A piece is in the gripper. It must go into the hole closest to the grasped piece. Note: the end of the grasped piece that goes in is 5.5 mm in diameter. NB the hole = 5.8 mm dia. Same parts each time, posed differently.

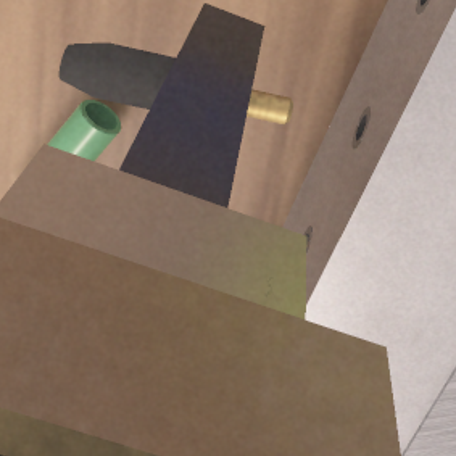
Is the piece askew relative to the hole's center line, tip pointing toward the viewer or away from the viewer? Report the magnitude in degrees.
toward, 3 degrees
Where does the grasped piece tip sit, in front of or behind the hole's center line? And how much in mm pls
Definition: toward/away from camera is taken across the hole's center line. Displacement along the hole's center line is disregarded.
in front, 5.6 mm
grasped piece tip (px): (291, 112)
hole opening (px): (361, 127)
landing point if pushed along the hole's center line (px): (364, 139)

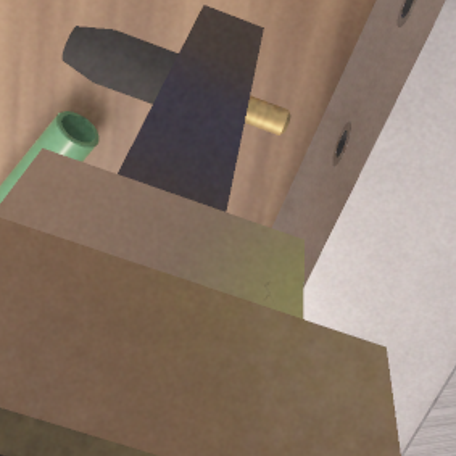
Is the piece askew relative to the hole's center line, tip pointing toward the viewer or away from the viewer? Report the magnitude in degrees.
0 degrees
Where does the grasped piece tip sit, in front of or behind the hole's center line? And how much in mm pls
0.0 mm
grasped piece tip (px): (287, 123)
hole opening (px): (341, 143)
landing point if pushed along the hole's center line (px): (341, 143)

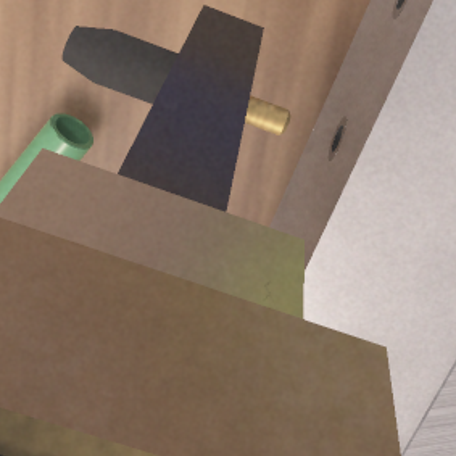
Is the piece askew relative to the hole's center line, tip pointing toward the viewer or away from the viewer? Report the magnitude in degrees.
away, 1 degree
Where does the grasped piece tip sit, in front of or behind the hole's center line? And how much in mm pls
behind, 0.9 mm
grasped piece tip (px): (287, 123)
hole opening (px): (337, 138)
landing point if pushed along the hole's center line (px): (335, 141)

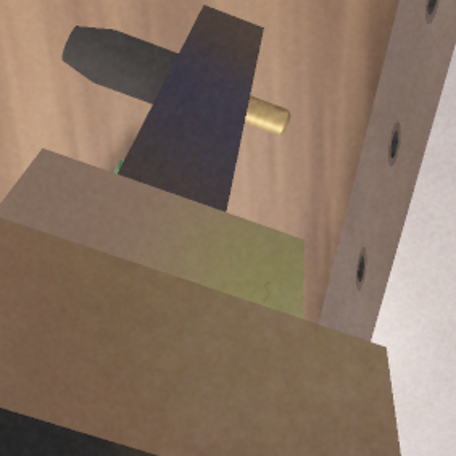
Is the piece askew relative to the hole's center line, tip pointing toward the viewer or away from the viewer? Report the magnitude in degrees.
away, 3 degrees
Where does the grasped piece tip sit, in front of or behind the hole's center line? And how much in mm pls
in front, 4.0 mm
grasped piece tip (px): (287, 123)
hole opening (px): (394, 144)
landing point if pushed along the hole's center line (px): (399, 142)

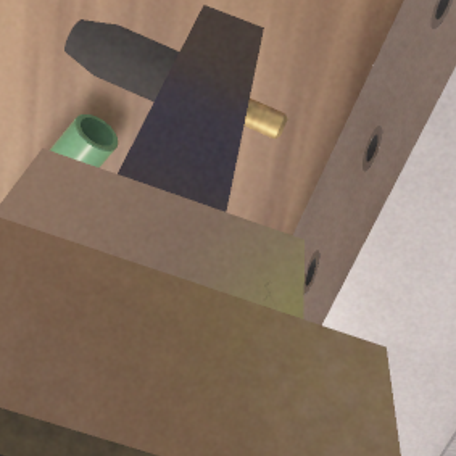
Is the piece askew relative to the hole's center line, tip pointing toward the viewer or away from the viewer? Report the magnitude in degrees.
toward, 6 degrees
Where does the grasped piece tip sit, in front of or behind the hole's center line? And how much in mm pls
behind, 2.2 mm
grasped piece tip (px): (283, 127)
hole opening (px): (372, 148)
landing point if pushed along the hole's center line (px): (365, 158)

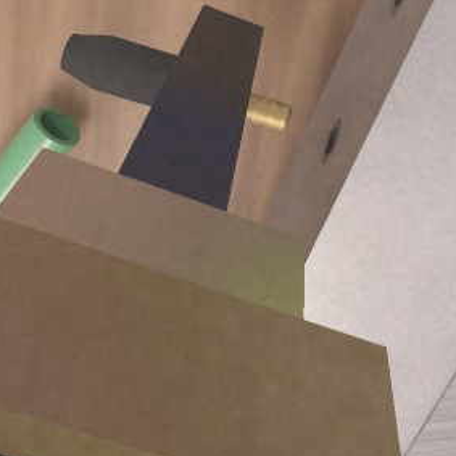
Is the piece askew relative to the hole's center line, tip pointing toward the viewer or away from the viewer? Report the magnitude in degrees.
toward, 2 degrees
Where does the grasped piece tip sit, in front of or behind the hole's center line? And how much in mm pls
behind, 7.3 mm
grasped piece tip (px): (289, 118)
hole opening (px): (331, 141)
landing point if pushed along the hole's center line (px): (326, 132)

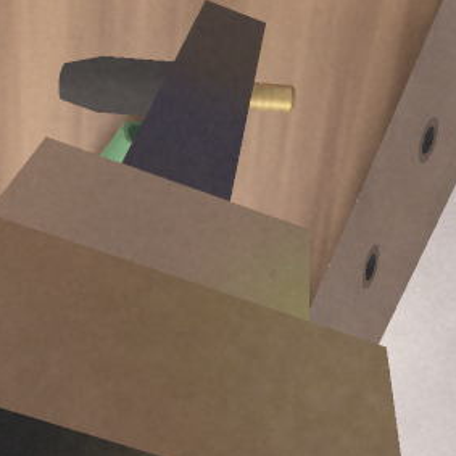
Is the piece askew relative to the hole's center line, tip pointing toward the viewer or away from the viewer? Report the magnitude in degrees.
toward, 3 degrees
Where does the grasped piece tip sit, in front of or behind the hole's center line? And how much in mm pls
behind, 3.7 mm
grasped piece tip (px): (294, 99)
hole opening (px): (428, 140)
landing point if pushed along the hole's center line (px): (422, 139)

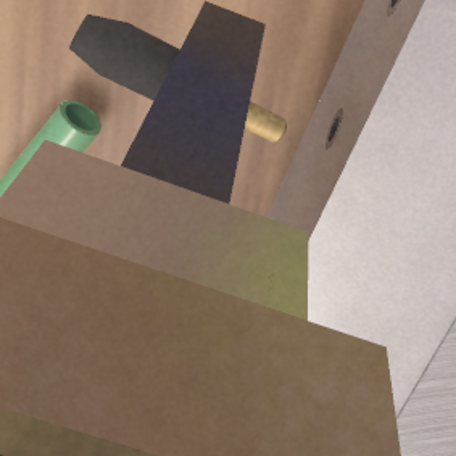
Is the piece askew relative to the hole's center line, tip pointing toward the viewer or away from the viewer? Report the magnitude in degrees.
away, 15 degrees
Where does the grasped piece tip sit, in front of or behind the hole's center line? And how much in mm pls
in front, 1.5 mm
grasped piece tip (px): (281, 131)
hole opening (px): (334, 128)
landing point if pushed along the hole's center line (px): (328, 149)
